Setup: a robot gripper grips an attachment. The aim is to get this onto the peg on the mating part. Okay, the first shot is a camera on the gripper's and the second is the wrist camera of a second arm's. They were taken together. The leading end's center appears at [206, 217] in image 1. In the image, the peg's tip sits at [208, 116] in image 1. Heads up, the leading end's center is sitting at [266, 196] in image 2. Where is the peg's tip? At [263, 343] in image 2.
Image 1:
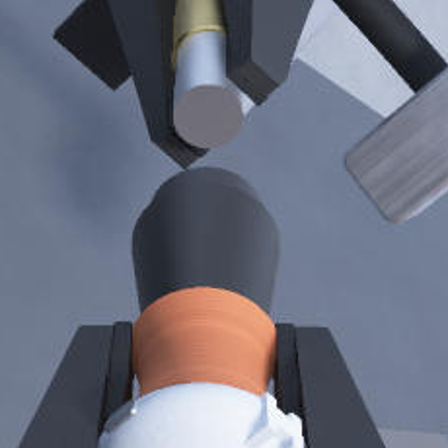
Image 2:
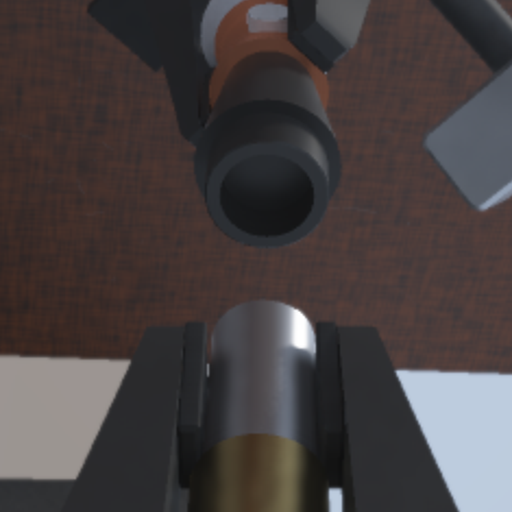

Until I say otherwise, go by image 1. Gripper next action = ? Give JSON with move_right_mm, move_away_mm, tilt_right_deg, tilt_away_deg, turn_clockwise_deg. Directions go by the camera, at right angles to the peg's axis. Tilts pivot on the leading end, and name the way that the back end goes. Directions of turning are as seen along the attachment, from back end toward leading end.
{"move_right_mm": 0.1, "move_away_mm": 0.0, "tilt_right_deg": 0, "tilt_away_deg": 0, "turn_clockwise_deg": 0}
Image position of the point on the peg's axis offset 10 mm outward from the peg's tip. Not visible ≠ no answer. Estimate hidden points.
[207, 142]
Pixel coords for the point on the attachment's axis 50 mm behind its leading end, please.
[202, 435]
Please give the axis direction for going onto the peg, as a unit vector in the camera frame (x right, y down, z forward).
[0.02, -0.53, 0.85]
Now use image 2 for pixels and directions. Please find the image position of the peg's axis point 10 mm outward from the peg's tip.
[264, 296]
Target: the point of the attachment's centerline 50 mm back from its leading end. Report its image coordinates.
[269, 52]
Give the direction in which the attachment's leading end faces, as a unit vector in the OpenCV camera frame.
[-0.01, 0.53, -0.85]
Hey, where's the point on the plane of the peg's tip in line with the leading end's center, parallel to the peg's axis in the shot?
[262, 343]
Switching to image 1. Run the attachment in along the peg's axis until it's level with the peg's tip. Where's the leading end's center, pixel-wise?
[207, 117]
